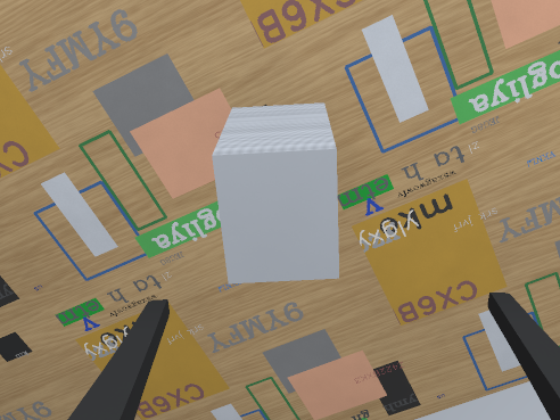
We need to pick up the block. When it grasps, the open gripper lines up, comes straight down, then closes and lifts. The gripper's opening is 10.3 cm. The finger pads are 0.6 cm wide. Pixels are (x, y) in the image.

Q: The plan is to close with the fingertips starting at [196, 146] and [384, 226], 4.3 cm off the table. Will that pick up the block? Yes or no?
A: Yes
